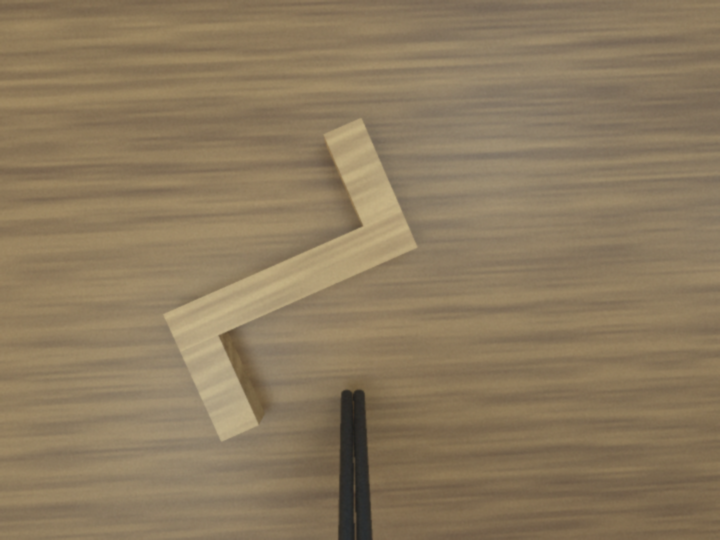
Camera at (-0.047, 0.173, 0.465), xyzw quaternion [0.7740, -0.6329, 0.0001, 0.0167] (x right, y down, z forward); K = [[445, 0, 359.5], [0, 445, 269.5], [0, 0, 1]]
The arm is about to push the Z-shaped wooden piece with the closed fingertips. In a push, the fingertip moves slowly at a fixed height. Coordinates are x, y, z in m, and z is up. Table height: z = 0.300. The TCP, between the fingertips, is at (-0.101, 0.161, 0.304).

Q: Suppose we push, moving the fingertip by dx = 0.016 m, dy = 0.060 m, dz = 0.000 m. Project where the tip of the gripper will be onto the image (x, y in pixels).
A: (198, 335)

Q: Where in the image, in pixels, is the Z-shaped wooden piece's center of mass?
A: (292, 279)

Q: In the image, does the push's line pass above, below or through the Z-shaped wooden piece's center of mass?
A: Below it

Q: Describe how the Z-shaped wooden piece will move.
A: It slides, and turns clockwise by about 20° (seen from above).

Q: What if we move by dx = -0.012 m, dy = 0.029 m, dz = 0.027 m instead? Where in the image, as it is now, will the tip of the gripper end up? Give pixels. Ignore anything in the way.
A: (252, 460)
